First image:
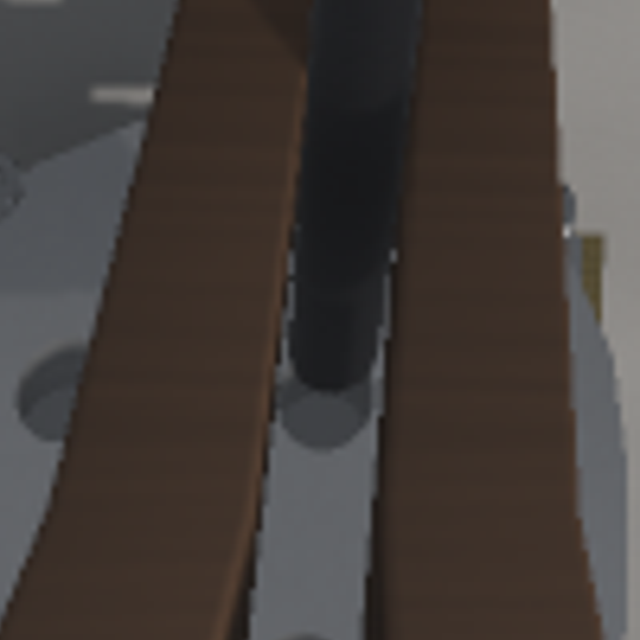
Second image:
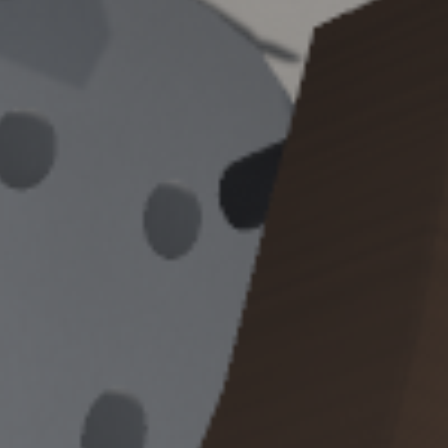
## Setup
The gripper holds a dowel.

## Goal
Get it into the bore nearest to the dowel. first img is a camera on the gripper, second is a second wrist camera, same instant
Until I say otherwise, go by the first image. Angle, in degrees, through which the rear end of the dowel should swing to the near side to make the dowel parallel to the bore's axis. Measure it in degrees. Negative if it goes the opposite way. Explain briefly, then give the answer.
If it were straight, the dowel would be seen about 20° from end-on
It's seen about 23° from end-on
Its rear end leans 23 - 20 = 3° to the far side, so its tip points to the near side
=> +3
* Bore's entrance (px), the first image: (325, 397)
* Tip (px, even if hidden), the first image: (333, 349)
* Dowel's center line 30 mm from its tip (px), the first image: (361, 69)
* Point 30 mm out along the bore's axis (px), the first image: (362, 173)
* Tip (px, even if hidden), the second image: (238, 197)
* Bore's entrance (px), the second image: (172, 218)
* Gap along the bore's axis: 7.1 mm
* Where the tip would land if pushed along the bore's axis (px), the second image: (172, 218)
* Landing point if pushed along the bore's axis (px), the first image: (325, 397)
